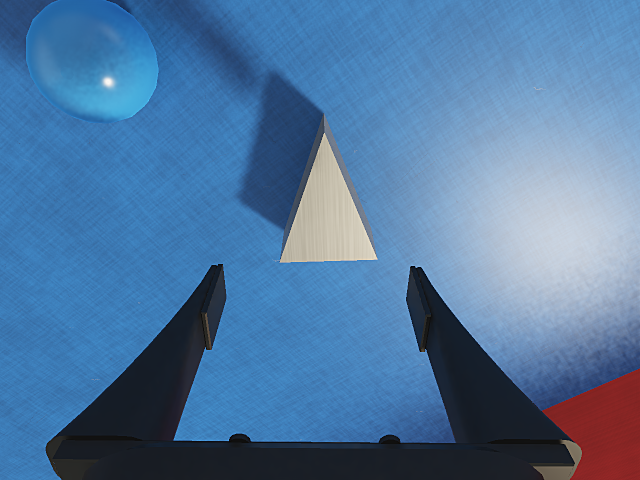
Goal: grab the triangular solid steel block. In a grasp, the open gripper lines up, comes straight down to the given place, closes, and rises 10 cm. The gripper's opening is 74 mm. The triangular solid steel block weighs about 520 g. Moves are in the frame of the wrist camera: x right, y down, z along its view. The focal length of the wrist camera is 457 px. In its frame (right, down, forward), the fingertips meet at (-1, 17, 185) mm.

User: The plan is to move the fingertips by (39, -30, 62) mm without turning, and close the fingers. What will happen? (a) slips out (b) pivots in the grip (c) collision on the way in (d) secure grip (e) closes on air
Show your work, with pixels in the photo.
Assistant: Open fingertips: (320, 216) and (457, 217)
Their height above the table: 24 mm
Way in: a finger hits the triangular solid steel block at (317, 238).
Answer: c
